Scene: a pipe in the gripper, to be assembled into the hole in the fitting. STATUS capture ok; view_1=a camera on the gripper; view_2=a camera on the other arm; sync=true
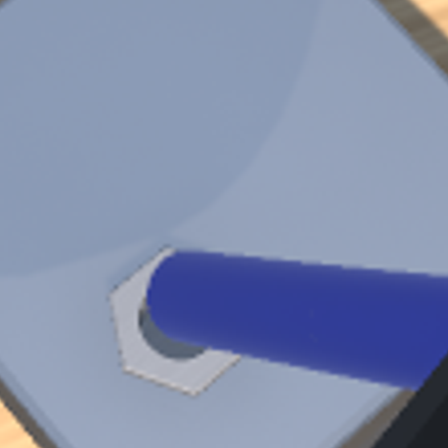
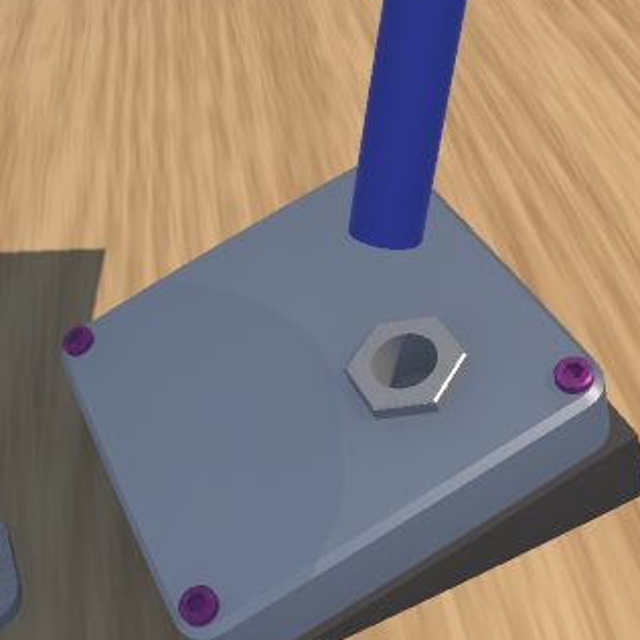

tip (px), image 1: [188, 296]
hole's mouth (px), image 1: [180, 318]
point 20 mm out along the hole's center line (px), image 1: [178, 284]
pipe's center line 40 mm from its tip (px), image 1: [364, 323]
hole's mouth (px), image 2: [404, 360]
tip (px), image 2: [385, 234]
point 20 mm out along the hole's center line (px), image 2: [375, 286]
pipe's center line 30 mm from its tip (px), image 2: [417, 42]
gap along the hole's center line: 31 mm
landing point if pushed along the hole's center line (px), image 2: [427, 355]
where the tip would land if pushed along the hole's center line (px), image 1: [189, 346]
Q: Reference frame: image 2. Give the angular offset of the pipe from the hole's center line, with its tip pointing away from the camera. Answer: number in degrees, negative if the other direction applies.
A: -18
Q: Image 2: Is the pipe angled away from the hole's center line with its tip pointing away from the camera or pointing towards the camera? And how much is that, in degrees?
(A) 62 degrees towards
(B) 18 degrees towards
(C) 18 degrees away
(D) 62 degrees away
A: B
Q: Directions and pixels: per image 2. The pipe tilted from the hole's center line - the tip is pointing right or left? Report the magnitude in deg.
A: left, 27 degrees
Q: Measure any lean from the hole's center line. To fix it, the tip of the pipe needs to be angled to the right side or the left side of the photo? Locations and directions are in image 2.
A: It needs to be angled to the right side.
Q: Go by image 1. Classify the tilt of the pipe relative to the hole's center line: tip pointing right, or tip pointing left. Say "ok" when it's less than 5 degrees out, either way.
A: left
